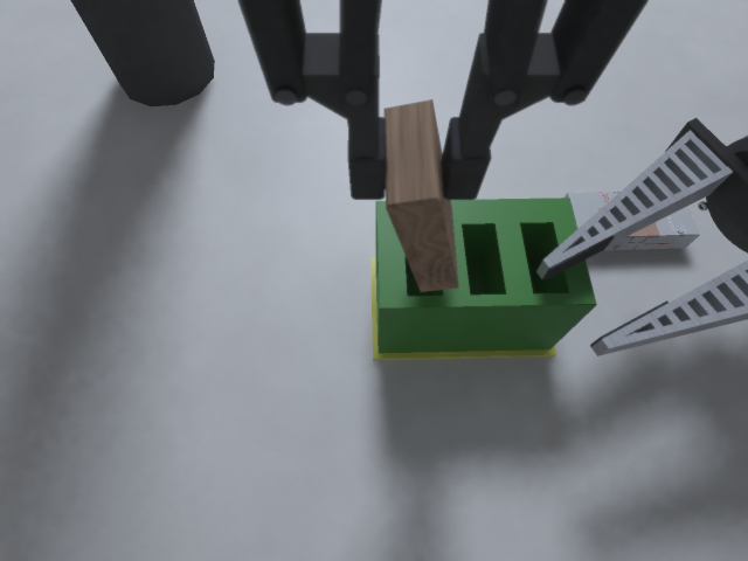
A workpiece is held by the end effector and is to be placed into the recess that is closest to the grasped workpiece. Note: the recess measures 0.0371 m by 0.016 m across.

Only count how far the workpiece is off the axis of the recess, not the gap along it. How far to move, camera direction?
6.3 mm away from the camera.
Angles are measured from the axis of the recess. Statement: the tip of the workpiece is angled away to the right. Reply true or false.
true
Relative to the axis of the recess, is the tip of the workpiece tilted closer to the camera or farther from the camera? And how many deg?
farther, 6°
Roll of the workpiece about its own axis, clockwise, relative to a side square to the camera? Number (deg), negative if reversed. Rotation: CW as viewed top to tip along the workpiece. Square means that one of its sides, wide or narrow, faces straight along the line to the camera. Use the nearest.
10
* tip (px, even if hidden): (437, 249)
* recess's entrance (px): (422, 258)
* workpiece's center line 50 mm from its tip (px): (417, 179)
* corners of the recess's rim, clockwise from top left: (403, 225), (436, 224), (443, 295), (407, 296)
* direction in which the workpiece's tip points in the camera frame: [0.24, 0.39, 0.89]
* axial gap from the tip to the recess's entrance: 20.7 mm
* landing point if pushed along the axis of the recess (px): (431, 273)
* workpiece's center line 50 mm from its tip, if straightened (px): (455, 169)
